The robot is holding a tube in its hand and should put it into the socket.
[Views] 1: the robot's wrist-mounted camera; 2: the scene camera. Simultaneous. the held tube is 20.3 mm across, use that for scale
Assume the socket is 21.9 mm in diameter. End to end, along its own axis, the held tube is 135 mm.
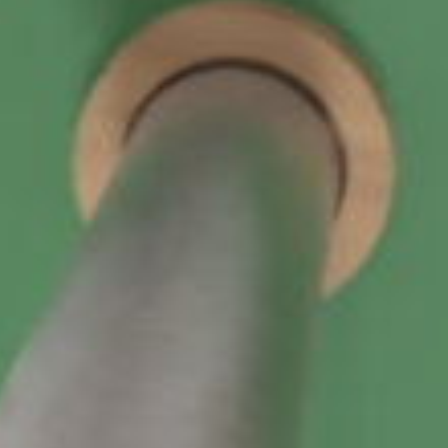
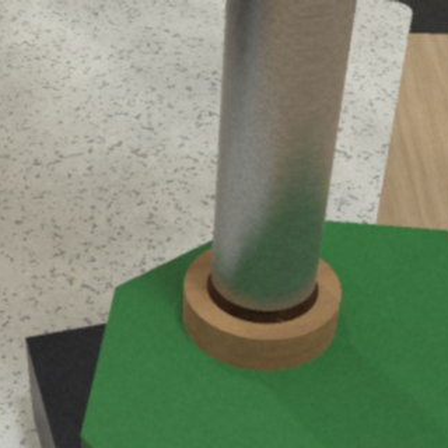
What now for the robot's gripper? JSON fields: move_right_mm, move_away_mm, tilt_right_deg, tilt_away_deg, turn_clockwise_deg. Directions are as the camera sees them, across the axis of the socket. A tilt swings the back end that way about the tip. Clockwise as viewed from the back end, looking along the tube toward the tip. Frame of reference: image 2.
{"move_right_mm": 0.0, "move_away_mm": 0.0, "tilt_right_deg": 0, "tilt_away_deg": 0, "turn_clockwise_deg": 0}
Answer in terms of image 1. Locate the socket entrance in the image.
x=233, y=169
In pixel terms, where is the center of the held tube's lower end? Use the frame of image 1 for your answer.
x=231, y=175
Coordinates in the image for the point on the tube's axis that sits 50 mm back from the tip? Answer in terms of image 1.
x=189, y=310
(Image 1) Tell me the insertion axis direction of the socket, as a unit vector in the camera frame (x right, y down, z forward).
[-0.02, -0.29, 0.96]
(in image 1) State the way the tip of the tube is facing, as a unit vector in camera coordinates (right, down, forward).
[-0.02, -0.29, 0.96]
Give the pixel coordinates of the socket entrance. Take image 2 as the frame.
x=262, y=286
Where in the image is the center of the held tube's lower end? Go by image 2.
x=263, y=275
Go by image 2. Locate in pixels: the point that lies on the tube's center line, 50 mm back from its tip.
x=287, y=34
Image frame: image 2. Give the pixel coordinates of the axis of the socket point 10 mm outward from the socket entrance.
x=266, y=245
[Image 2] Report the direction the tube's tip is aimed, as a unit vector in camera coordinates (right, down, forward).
[-0.01, 0.73, 0.68]
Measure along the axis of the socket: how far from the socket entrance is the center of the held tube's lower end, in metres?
0.0027 m
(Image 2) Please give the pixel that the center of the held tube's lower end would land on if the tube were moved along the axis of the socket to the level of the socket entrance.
x=262, y=286
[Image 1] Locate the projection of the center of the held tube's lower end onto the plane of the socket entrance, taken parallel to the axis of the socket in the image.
x=233, y=169
